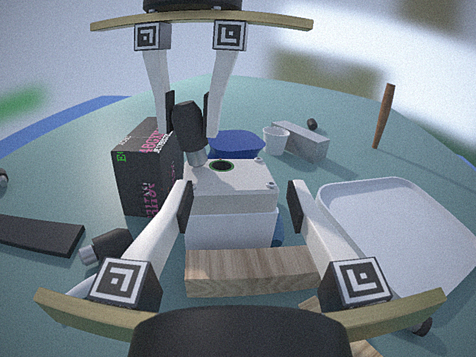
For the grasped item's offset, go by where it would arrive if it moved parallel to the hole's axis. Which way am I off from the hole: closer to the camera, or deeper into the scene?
Closer to the camera.
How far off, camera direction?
2.9 mm too close to the camera.
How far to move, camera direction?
2.9 mm away from the camera.
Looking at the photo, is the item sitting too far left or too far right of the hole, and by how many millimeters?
Too far left, 15.8 mm
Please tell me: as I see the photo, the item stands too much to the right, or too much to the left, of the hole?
Too much to the left
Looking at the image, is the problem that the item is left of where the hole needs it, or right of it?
It's left of it.
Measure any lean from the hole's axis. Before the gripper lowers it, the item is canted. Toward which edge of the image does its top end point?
Left
